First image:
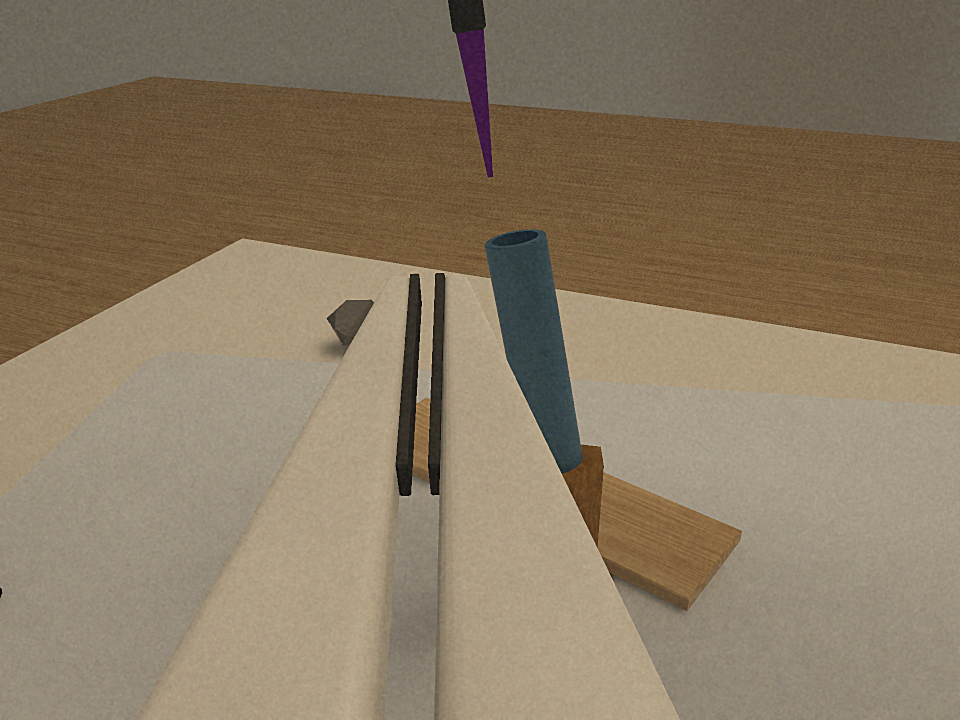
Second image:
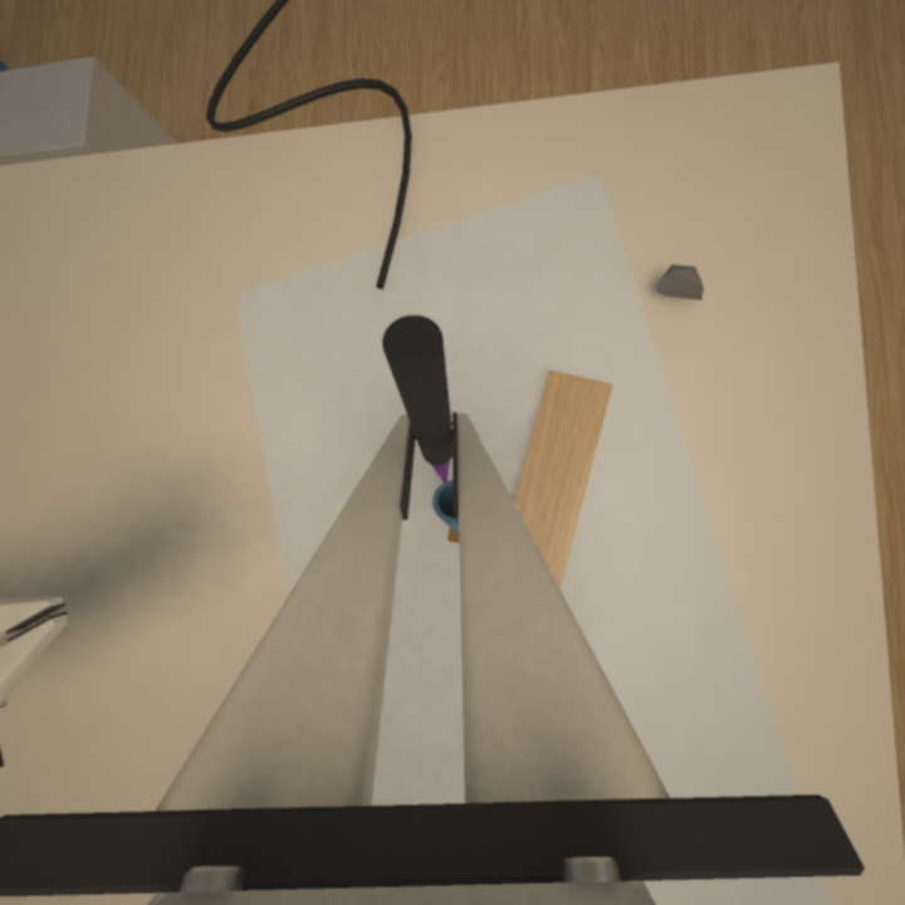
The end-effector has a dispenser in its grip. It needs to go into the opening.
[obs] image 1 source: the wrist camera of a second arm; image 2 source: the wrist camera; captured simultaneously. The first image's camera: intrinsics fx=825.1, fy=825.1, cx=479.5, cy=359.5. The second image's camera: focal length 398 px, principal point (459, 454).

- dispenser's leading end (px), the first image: (490, 177)
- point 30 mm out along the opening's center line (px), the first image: (496, 134)
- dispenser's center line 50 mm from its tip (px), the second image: (435, 437)
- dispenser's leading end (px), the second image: (445, 481)
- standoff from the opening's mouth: 18.7 mm
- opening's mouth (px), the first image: (514, 238)
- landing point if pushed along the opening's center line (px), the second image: (451, 492)
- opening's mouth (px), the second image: (453, 500)
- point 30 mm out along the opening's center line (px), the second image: (443, 484)
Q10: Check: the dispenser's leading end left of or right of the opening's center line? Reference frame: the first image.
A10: left
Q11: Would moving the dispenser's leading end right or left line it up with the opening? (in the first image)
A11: right
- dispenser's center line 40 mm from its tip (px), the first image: (469, 27)
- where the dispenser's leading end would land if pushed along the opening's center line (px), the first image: (502, 240)
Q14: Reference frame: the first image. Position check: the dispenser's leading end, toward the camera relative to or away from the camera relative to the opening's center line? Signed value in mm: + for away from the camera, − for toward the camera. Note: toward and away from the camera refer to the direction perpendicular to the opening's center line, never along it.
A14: +0.5
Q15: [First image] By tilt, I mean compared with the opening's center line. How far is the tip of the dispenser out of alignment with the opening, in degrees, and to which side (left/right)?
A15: 2 degrees, left
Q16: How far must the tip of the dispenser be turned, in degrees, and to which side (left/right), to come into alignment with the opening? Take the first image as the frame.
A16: 2 degrees, right
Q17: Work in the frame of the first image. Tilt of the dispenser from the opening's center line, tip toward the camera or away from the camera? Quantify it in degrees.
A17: toward, 5°
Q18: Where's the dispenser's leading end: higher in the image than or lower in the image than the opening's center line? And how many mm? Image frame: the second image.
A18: higher, 3.7 mm
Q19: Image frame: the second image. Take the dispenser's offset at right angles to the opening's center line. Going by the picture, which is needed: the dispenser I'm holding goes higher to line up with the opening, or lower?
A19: lower
